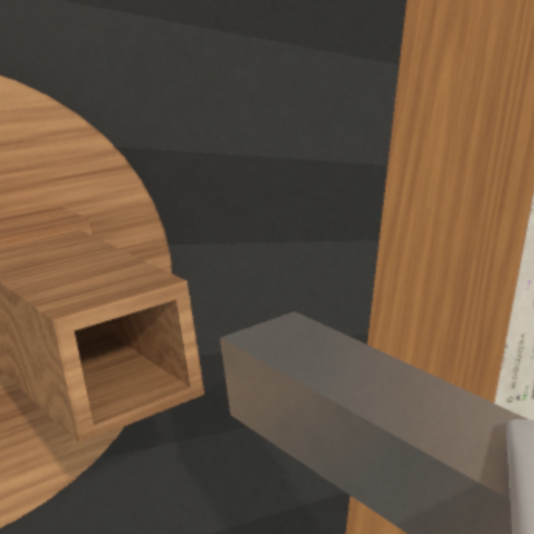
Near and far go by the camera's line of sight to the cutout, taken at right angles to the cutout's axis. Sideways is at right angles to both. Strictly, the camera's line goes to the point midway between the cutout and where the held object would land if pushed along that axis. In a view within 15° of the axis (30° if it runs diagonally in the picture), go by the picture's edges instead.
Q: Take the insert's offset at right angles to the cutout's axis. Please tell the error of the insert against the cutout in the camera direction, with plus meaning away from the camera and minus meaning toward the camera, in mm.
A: +22 mm
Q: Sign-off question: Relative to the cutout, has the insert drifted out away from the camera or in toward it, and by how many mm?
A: Out away from the camera, 22 mm
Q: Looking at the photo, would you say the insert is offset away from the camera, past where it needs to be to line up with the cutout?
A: Yes
